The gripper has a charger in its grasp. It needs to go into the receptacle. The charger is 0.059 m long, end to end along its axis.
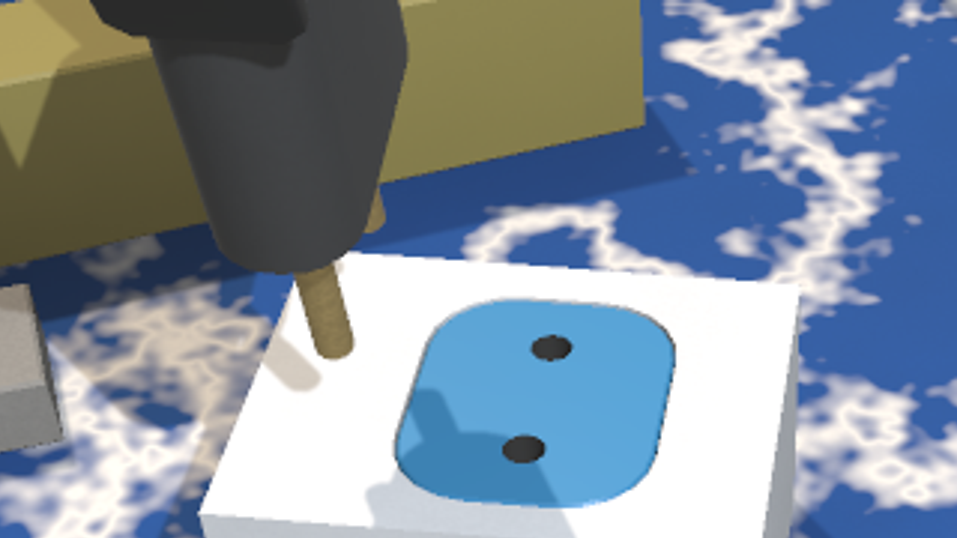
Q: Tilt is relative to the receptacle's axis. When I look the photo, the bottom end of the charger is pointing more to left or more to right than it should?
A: right

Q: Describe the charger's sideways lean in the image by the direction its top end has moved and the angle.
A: Left, 3°

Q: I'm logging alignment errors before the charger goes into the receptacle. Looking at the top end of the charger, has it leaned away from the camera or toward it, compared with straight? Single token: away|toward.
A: toward

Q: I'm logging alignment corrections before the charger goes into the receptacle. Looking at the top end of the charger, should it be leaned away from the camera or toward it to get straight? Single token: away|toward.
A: away

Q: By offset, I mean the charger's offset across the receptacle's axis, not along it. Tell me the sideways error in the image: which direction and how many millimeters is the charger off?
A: Left, 19.5 mm

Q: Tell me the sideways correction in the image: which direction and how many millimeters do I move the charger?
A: Right, 19.5 mm
